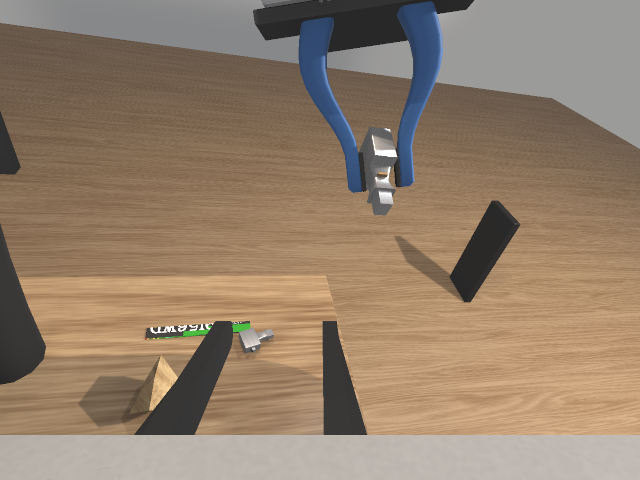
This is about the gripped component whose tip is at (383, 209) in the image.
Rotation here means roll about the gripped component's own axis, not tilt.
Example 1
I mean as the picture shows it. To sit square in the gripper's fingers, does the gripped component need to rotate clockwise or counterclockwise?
Counterclockwise
